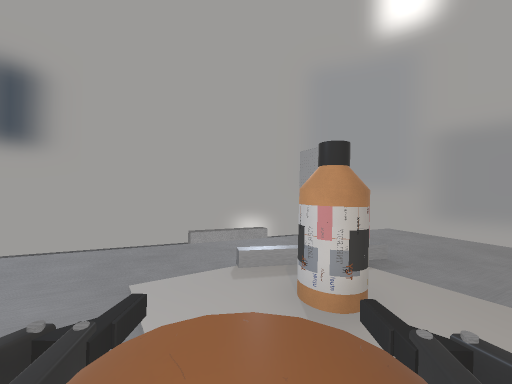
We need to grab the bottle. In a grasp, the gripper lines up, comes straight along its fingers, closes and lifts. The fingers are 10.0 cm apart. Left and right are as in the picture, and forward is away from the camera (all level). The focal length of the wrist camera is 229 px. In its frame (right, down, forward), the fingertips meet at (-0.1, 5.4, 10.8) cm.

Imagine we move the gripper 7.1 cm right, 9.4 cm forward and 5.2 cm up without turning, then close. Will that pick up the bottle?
Yes

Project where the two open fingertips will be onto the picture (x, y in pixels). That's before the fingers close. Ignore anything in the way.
(280, 194) and (393, 197)

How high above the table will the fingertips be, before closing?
9.2 cm

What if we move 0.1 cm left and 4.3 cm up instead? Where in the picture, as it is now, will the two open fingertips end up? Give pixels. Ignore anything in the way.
(147, 212) and (359, 217)

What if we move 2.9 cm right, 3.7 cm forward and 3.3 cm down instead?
(219, 329) and (377, 333)
